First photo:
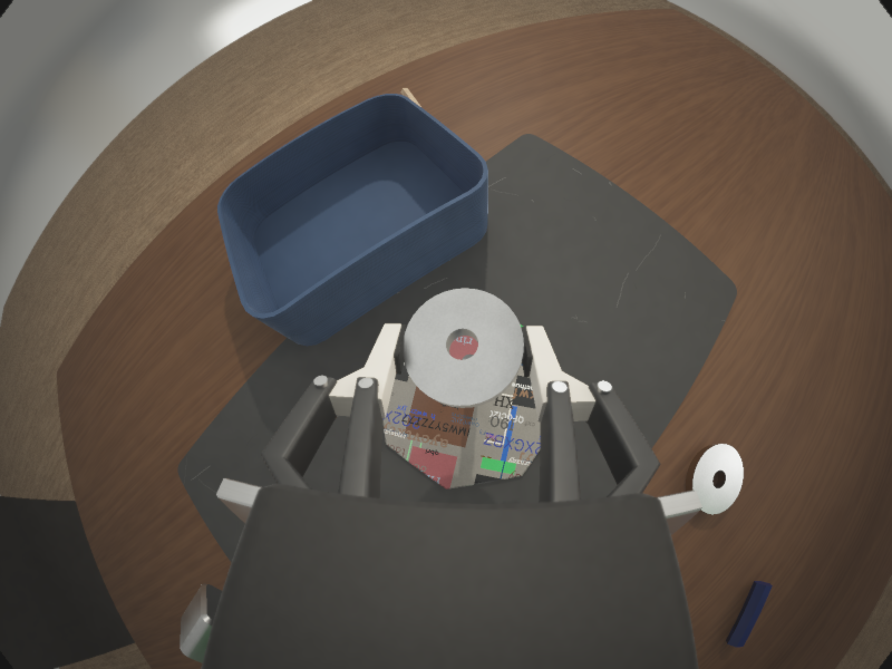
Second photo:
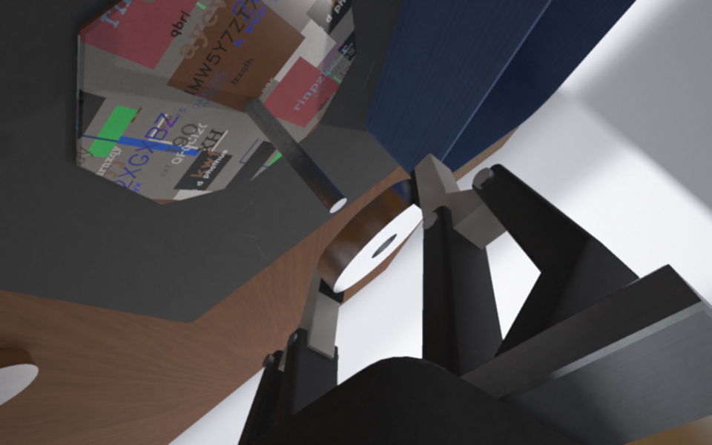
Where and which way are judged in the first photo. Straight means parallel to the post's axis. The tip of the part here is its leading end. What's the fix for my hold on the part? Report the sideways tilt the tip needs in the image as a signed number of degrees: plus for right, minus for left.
-4°

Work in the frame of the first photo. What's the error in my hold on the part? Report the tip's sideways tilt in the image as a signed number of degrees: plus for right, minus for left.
4°

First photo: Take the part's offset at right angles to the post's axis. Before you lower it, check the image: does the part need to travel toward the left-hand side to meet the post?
No

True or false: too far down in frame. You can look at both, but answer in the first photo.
False
